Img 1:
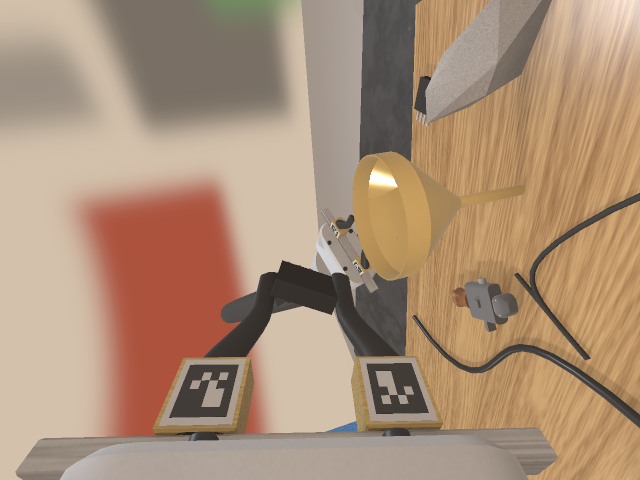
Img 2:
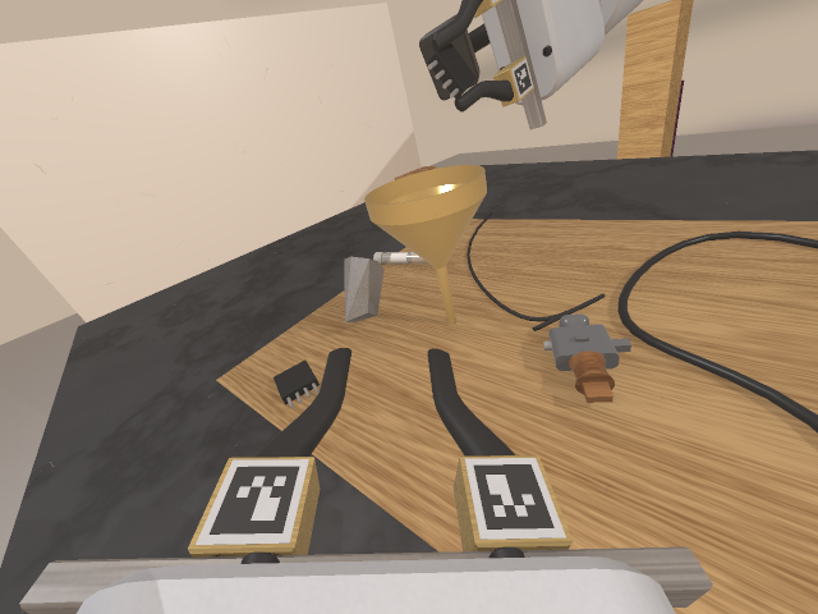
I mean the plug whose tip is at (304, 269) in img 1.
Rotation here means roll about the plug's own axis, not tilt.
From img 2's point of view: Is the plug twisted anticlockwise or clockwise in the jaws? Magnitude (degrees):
18 deg anticlockwise

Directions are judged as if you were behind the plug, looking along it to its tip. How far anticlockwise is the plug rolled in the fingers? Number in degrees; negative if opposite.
-18

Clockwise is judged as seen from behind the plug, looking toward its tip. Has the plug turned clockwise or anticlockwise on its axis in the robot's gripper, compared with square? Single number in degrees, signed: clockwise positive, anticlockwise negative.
+18

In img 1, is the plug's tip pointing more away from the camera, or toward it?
Away

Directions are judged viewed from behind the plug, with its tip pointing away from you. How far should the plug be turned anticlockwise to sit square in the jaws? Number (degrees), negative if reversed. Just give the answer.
+18

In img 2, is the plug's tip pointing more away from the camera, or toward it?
Toward
